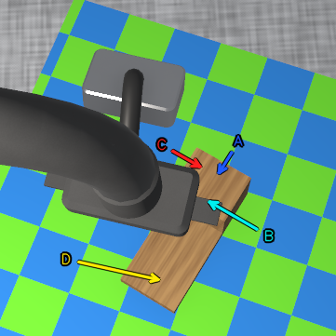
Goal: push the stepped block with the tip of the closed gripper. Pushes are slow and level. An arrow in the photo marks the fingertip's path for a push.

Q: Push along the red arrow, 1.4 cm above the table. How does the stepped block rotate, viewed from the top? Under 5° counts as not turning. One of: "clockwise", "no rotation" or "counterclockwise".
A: clockwise
